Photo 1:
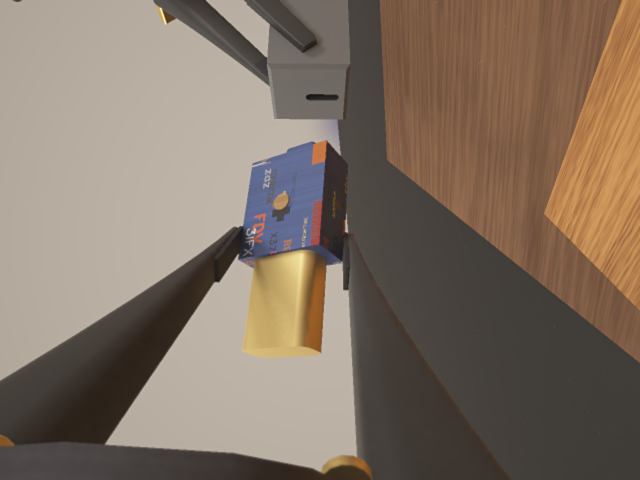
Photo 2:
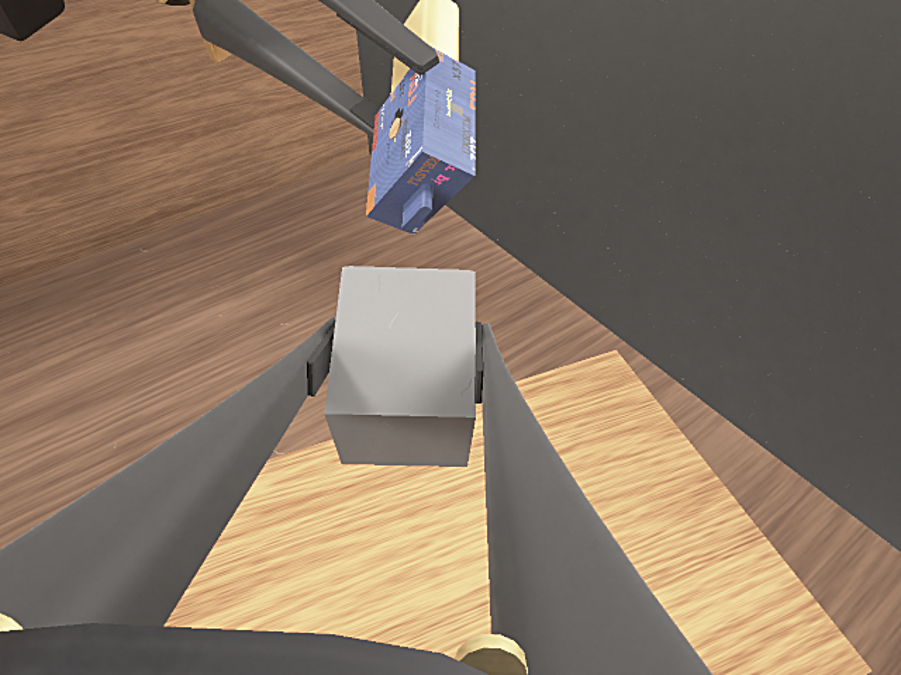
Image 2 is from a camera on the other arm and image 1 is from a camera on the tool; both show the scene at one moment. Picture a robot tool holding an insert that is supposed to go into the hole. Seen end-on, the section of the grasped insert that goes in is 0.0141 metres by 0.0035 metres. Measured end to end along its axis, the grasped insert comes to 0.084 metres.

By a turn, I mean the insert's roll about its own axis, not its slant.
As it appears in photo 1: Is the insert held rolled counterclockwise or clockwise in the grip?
Counterclockwise

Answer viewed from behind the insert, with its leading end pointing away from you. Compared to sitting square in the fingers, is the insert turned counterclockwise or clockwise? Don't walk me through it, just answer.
Counterclockwise
